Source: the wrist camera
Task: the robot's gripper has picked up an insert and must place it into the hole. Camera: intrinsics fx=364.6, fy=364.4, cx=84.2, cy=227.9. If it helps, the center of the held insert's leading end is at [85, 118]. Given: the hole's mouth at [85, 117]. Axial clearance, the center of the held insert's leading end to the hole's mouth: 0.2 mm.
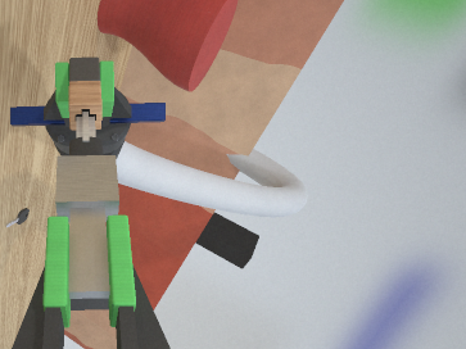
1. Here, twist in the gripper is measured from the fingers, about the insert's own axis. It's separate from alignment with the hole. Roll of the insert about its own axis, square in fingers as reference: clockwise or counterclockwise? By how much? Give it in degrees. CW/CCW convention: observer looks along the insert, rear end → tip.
0°
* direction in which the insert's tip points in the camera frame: [-0.01, -0.82, 0.57]
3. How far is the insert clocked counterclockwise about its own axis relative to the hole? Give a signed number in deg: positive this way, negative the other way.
0
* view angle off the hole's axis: 39°
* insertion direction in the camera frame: [-0.01, -0.82, 0.57]
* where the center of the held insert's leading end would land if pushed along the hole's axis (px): [85, 118]
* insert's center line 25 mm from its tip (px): [86, 161]
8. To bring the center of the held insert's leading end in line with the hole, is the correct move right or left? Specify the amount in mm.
0.0 mm
